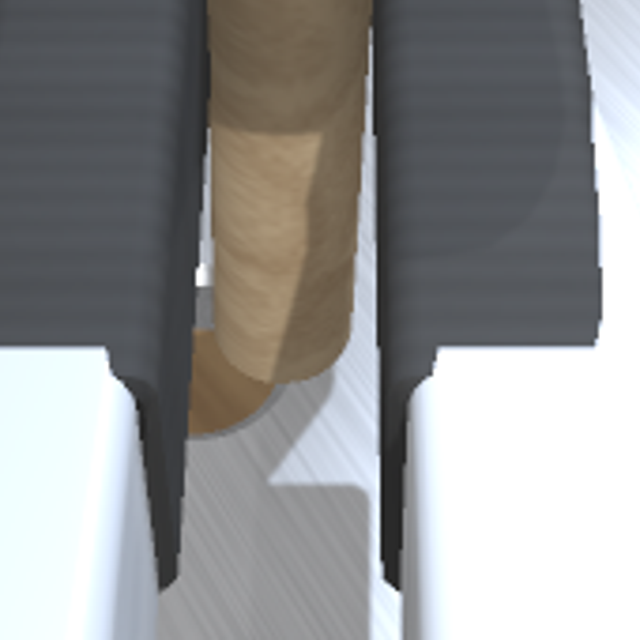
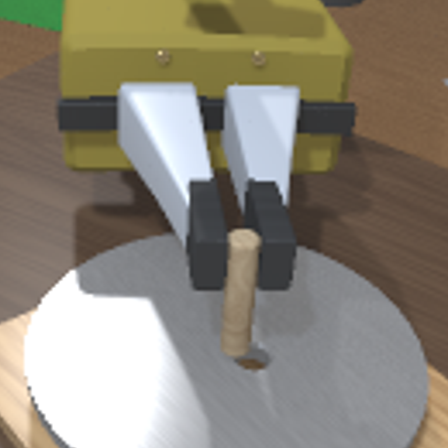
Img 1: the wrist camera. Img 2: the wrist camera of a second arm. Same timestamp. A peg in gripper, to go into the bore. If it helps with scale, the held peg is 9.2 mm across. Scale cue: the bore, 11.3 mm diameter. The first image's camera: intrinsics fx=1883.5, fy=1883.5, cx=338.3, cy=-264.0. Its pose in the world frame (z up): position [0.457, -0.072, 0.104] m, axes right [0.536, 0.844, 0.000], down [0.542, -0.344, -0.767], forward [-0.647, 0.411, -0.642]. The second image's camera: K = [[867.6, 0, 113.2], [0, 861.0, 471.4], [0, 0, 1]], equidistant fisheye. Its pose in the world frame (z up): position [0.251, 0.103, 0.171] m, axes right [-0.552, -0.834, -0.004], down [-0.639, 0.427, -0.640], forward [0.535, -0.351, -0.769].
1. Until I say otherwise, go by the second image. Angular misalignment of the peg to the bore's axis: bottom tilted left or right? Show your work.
Bottom at [235, 348]
30 mm back along its center line: [241, 272]
If it were straight, that would be at [244, 271]
The difference has a component of 3.2 px left
At about 3.51 px/mm, that's 3.2 / 3.51 = 0.9 mm
Its upper end leans asin(0.9 / 30) = 2° that way, so its bottom points right
Final answer: Right
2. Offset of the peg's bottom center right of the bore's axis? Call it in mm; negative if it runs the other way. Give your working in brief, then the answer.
Bottom at [235, 348], bore at [252, 355]
Gap along the axis ≈ 2.7 mm
Pushed straight in, it lands at [234, 355]
Its miss has a component of 18.3 px left
Scale that way ≈ 3.21 px/mm
Offset = 18.3 / 3.21 = 5.7 mm
Final answer: -5.7
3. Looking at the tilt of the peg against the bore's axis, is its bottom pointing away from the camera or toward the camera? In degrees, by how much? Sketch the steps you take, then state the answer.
Bottom at [235, 348]
30 mm back along its center line: [241, 272]
If it were straight, that would be at [244, 271]
The difference has a component of 0.5 px toward the camera
At about 2.05 px/mm, that's 0.5 / 2.05 = 0.2 mm
Its upper end leans asin(0.2 / 30) = 0° that way
Final answer: 0 deg
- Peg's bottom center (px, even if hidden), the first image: [282, 328]
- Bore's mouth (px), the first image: [198, 348]
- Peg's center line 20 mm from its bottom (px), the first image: [286, 139]
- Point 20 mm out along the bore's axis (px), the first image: [182, 165]
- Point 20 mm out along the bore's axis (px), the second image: [259, 306]
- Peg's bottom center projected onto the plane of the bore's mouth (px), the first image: [283, 351]
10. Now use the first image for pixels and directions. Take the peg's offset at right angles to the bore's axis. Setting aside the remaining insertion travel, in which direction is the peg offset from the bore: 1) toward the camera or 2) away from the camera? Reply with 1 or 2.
1
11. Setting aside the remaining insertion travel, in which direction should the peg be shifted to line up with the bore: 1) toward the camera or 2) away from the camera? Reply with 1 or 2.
2
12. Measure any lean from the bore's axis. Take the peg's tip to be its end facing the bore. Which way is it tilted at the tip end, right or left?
left
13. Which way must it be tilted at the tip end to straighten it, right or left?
right
